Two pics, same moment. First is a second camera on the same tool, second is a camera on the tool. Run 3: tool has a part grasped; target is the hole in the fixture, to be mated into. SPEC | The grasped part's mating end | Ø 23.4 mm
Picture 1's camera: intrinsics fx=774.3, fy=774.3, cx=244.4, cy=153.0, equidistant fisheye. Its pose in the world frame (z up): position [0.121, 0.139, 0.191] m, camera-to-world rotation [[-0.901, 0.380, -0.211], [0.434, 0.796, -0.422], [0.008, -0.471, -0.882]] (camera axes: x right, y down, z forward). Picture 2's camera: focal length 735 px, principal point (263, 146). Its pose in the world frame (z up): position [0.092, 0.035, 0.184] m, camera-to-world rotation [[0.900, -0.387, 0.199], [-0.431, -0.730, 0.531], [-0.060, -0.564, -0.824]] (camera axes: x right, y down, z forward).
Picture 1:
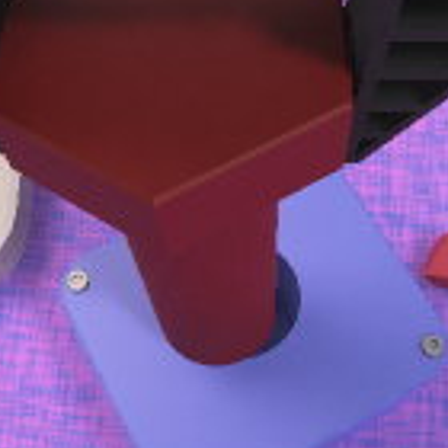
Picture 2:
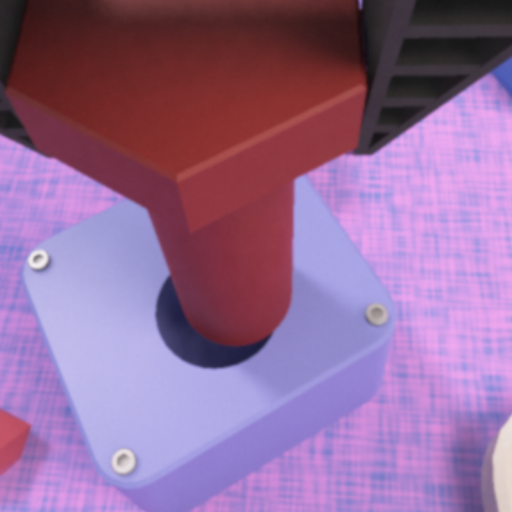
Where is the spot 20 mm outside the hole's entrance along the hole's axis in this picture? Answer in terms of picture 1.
(236, 263)

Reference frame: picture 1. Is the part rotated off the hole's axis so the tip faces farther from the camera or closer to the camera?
closer

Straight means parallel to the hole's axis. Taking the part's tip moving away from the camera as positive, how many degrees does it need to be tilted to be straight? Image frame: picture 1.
3.2°

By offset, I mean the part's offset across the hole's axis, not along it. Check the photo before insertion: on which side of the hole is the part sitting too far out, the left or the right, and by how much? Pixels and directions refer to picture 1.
The left, 4 mm

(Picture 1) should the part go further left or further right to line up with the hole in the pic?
further right

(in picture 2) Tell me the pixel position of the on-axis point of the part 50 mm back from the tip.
(217, 173)

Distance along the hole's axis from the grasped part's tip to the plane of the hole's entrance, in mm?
1 mm

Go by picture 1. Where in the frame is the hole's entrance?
(236, 296)

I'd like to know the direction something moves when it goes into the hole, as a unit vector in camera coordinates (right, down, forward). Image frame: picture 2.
[0.06, 0.56, 0.82]

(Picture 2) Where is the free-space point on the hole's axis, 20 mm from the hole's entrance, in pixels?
(205, 265)

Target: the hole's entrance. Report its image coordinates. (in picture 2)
(217, 306)

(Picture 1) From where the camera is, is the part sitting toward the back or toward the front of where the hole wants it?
front

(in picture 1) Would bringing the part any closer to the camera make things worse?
Yes

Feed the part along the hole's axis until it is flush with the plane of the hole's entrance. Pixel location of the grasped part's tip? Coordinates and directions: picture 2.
(236, 291)

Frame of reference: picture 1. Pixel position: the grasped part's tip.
(216, 310)

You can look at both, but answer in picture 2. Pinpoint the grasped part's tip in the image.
(236, 290)

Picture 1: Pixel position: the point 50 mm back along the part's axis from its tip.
(196, 191)

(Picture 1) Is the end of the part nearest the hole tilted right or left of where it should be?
right

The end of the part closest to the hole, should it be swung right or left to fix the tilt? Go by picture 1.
It should be swung left.

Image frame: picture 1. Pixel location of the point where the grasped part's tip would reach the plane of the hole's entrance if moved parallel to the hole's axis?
(216, 311)

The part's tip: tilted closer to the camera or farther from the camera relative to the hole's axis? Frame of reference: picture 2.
farther

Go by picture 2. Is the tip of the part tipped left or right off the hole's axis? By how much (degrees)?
left, 1.1°

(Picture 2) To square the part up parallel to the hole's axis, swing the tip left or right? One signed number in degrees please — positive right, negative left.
1.1
